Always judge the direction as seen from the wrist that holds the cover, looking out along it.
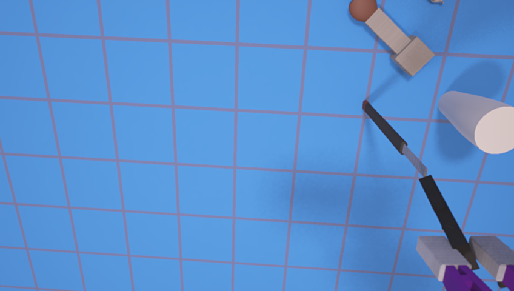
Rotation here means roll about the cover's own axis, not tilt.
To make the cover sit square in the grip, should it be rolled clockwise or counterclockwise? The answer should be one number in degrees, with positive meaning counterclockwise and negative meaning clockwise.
-32
